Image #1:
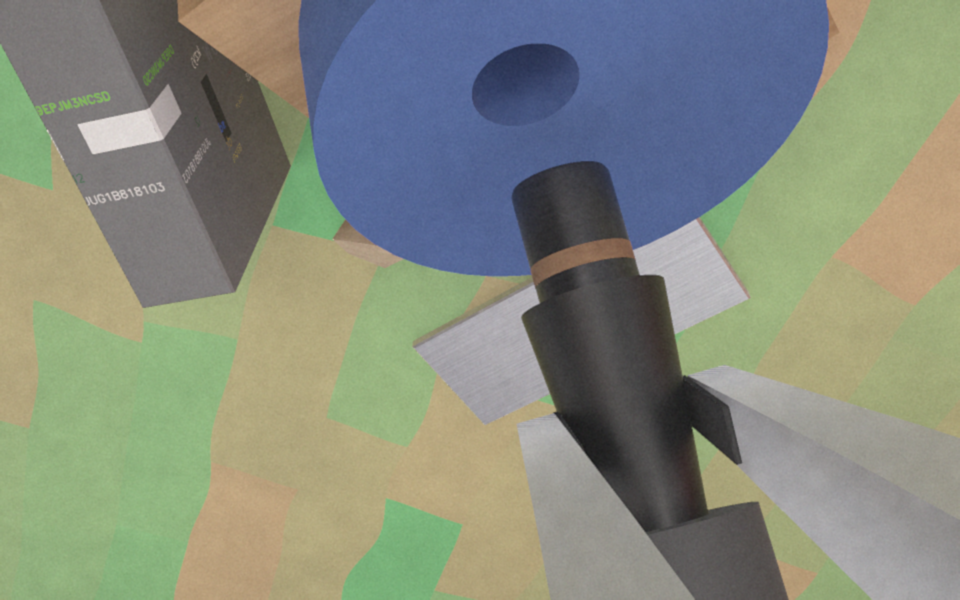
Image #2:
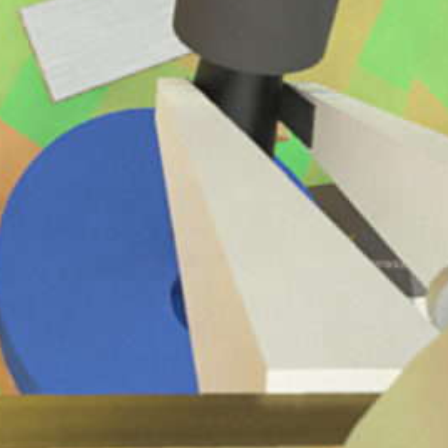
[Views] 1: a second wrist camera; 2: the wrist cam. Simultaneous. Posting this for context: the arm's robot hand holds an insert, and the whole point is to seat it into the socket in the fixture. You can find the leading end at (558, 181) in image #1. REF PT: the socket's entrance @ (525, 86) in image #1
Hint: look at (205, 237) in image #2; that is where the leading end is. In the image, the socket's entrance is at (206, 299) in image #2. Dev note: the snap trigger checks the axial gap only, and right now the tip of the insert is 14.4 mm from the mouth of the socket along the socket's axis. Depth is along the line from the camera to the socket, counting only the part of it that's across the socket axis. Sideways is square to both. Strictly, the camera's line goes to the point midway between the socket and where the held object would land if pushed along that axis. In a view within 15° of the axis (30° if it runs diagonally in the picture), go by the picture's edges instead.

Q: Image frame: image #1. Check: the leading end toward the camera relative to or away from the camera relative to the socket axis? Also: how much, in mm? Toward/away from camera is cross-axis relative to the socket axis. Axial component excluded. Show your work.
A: Image #1: leading end at (558, 181), socket at (525, 86)
Image #2: leading end at (205, 237), socket at (206, 299)
Let g be the gap along the axis, d the offset away from image #1's camera, and s the offset to the right in image #1
s ≈ 0.4 mm
In image #1 it looks 18.6 mm out along the axis: 0.72 g + 0.69 d = 18.6
In image #2 it looks -8.8 mm across the axis (right is positive): -0.71 d - 0.7 s = -8.8
Solving: g = 14.3 mm, d = 12.0 mm
Answer: 12.0 mm away
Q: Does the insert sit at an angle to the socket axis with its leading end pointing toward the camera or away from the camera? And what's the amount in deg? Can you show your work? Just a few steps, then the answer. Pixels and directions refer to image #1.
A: If it were straight, the insert would be seen about 52° from end-on
It's seen about 72° from end-on
Its rear end leans 72 - 52 = 20° away from the camera, so its leading end points toward the camera
Answer: 20 degrees toward
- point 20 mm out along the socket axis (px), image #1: (551, 166)
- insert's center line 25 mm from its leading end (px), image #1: (594, 306)
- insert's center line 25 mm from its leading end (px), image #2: (220, 167)
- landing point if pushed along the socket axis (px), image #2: (194, 258)
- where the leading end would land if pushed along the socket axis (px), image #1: (541, 126)
